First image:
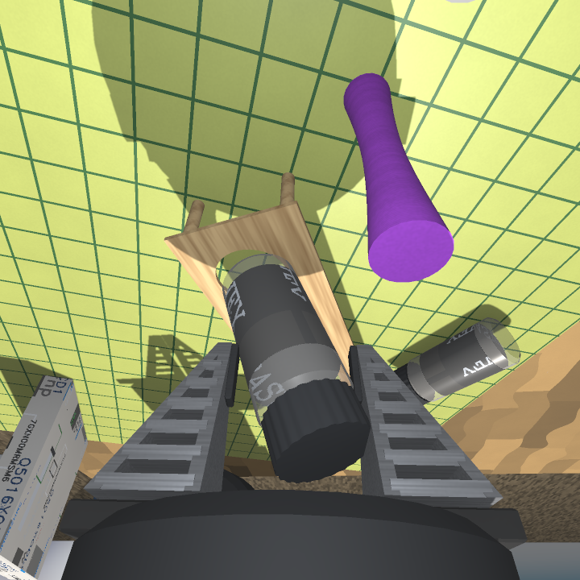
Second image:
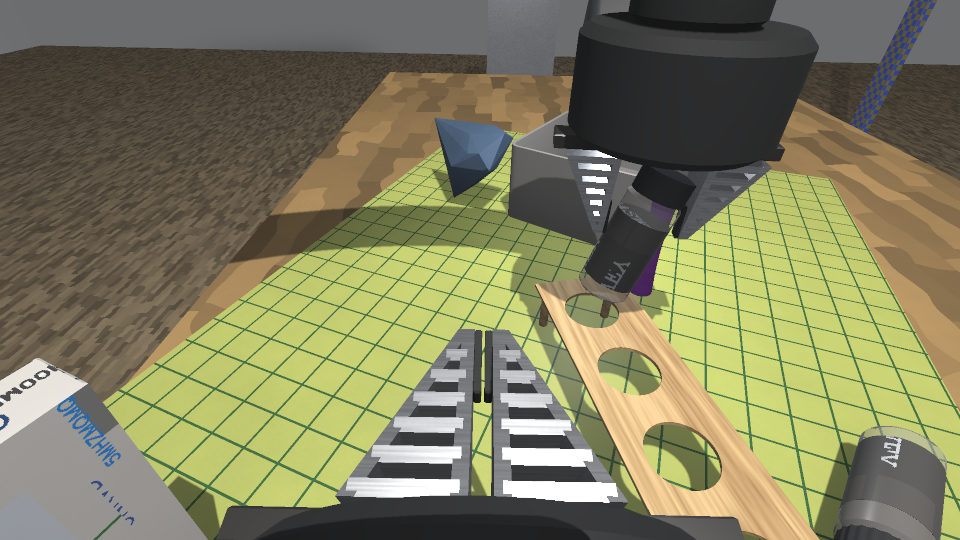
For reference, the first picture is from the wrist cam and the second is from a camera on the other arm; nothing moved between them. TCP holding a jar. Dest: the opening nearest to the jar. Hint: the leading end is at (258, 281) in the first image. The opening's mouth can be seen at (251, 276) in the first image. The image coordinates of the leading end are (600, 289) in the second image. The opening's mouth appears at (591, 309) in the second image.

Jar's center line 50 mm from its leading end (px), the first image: (302, 394)
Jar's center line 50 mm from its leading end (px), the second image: (650, 205)
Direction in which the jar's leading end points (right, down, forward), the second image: [-0.34, 0.80, 0.49]
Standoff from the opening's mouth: 9 mm
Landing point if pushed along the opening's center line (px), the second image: (597, 302)
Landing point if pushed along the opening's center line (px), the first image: (260, 264)
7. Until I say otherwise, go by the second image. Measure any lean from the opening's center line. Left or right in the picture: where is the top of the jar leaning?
Right
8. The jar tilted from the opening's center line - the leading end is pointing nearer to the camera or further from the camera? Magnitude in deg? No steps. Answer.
Nearer, 11.0°
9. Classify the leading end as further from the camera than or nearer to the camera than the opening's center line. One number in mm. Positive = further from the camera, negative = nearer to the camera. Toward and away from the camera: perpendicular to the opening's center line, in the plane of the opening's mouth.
7
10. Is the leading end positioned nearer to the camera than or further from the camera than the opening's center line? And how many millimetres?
Further, 7 mm
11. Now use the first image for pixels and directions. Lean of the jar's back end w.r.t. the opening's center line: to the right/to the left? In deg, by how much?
Right, 17.1°
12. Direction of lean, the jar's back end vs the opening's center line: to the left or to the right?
Right
